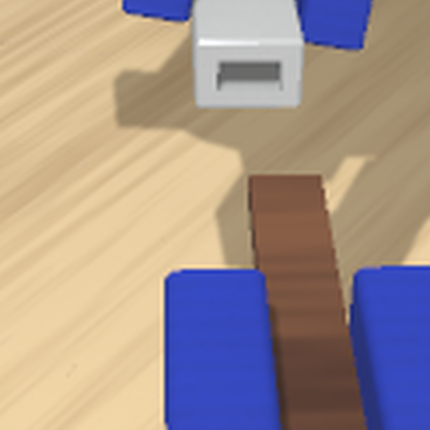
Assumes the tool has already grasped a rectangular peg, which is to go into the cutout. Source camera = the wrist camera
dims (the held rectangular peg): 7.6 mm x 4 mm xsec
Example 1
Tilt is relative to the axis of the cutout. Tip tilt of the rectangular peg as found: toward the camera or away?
As found, the tip is tilted 4° toward the camera.

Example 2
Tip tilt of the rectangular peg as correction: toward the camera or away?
As correction, the tip should be tilted 4° away from the camera.

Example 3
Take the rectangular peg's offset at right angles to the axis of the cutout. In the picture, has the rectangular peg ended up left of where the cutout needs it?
No

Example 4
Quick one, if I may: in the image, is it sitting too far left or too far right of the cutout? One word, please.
right
